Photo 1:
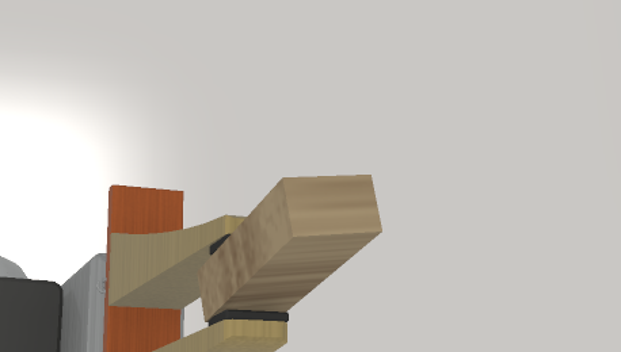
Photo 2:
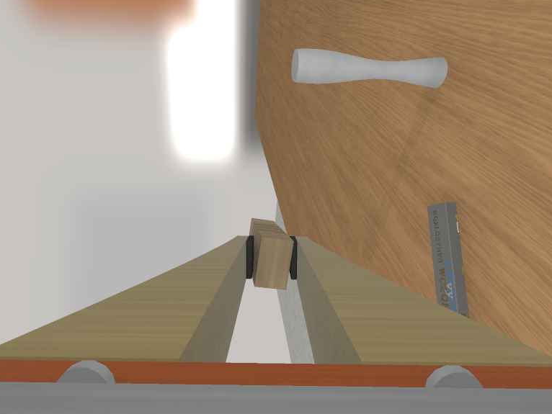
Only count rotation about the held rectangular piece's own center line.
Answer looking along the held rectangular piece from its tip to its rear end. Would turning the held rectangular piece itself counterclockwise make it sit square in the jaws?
No
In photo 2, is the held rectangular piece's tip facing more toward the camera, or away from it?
Away
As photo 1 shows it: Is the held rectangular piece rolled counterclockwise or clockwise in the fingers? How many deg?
8 degrees counterclockwise
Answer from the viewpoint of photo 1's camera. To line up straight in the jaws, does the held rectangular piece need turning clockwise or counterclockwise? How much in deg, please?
8 degrees clockwise
